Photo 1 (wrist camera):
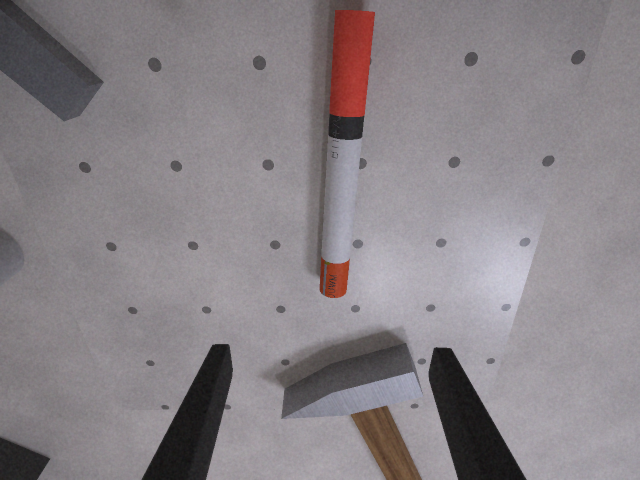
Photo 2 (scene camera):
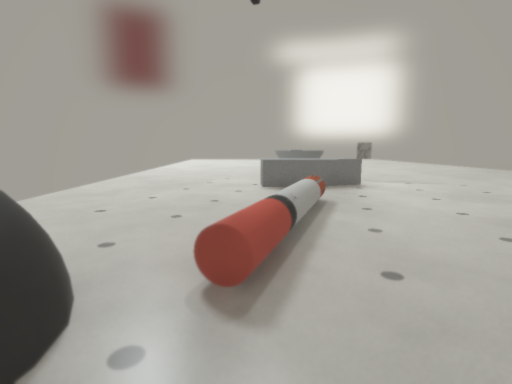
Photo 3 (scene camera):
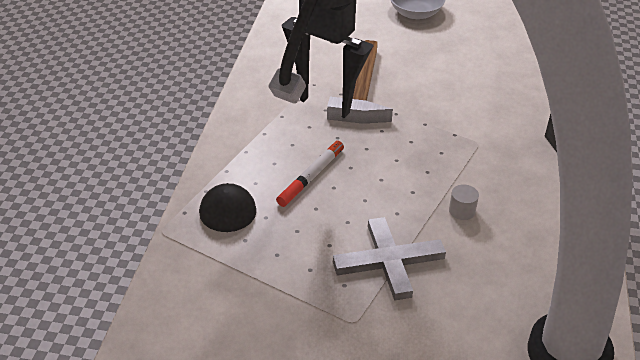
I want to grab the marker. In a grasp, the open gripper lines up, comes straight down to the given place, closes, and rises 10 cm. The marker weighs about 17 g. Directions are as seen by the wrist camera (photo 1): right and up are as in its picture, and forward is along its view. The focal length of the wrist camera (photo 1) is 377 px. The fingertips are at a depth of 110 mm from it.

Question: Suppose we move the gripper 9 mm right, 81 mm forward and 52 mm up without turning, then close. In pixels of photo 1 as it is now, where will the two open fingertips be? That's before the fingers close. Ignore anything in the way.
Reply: (286, 205) and (401, 207)

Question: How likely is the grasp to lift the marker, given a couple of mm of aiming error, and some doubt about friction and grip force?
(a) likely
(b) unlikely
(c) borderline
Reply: c

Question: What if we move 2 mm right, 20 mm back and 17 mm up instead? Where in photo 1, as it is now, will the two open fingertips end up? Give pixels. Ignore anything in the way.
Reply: (217, 313) and (463, 316)

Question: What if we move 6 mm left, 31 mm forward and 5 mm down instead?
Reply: (233, 346) and (389, 348)

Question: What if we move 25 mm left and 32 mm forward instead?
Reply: (183, 331) and (338, 333)
